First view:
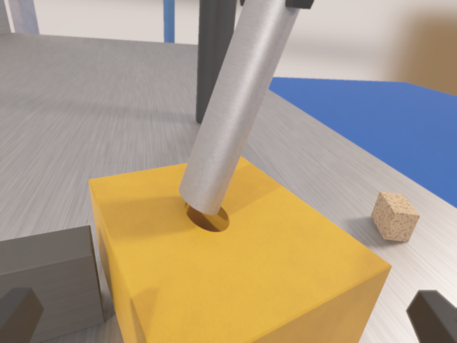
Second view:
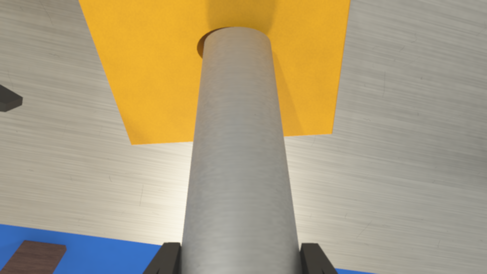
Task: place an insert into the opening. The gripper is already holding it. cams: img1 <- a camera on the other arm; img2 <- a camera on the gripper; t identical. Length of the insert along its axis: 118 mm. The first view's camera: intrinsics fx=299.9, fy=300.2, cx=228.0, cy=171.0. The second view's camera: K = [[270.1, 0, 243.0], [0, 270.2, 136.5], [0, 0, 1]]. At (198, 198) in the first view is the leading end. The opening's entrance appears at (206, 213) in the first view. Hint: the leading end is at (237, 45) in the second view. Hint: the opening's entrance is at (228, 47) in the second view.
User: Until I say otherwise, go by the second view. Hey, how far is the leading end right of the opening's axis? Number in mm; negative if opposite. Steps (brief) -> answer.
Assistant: Leading end at (237, 45), opening at (228, 47)
Gap along the axis ≈ 6.5 mm
Pushed straight in, it lands at (237, 41)
Its miss has a component of 8.3 px right
Scale that way ≈ 2.09 px/mm
Offset = 8.3 / 2.09 = 4.0 mm
Answer: +4.0

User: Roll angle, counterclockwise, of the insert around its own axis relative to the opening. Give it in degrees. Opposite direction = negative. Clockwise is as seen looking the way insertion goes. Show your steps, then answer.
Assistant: Across its leading end, its midline runs from (204, 45) to (270, 45)
Matched to the opening, that would run from (205, 47) to (270, 43)
So it's rolled about 4° clockwise
Answer: -4

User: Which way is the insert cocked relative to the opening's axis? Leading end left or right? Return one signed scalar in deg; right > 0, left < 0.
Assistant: -4

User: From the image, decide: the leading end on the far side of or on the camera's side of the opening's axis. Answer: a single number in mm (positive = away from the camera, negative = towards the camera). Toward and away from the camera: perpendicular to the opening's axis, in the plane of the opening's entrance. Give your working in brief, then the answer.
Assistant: The second view: leading end at (237, 45), opening at (228, 47)
The first view: leading end at (198, 198), opening at (206, 213)
Let g be the gap along the axis, d the offset away from the second view's camera, and s the offset to the right in the second view
s ≈ 4.0 mm
In the second view it looks -1.8 mm out along the axis: 0.27 g + 0.96 d - 0.05 s = -1.8
In the first view it looks 6.9 mm out along the axis: 0.82 g + 0.17 d + 0.55 s = 6.9
Solving: g = 6.5 mm, d = -3.5 mm
Answer: -3.5

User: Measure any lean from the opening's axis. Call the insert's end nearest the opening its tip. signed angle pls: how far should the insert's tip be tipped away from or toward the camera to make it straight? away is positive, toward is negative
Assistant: +19°

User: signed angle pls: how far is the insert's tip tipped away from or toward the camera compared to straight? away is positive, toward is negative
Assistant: -19°
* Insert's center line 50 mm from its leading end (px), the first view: (235, 100)
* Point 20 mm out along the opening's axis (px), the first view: (208, 177)
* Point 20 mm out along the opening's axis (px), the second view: (226, 60)
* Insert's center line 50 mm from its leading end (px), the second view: (238, 130)
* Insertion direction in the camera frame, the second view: [0.00, -0.56, 0.83]
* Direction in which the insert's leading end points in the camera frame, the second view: [-0.02, -0.80, 0.60]
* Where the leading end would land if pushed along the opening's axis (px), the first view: (197, 209)
